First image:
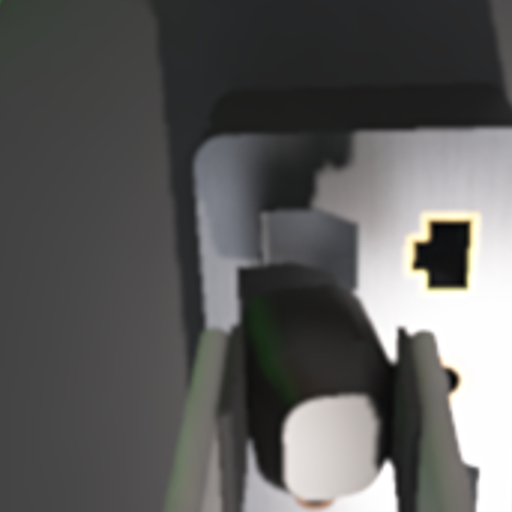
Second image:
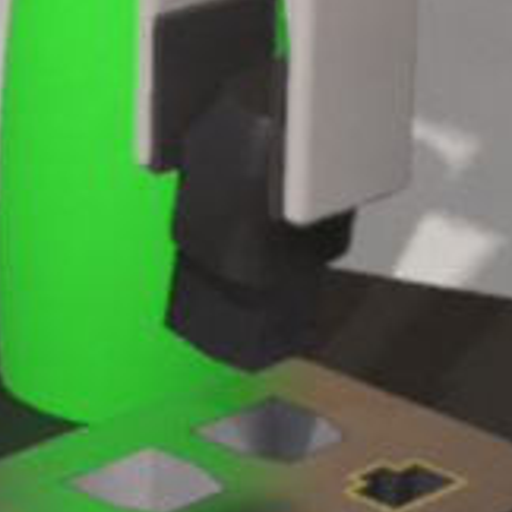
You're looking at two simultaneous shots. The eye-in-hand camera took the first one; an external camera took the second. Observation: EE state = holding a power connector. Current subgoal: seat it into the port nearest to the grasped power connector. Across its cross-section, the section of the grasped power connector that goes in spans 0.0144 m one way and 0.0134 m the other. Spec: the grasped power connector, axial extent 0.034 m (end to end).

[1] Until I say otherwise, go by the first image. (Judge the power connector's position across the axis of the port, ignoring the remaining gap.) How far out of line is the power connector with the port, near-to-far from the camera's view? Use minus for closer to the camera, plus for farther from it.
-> +3 mm

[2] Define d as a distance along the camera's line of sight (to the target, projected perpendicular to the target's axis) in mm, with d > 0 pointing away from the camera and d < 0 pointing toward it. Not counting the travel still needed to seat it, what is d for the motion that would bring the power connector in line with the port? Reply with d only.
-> -3

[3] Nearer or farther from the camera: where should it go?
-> nearer

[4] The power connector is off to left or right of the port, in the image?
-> Left

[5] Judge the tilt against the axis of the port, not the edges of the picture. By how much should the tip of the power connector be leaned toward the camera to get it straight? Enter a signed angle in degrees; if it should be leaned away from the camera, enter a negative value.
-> -1.8°

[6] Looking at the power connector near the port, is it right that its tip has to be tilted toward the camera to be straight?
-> No

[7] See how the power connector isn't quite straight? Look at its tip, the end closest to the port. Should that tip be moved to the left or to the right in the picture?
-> Right

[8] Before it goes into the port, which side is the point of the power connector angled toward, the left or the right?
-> It's angled toward the left.

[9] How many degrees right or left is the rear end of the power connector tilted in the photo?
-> 11.5° right.
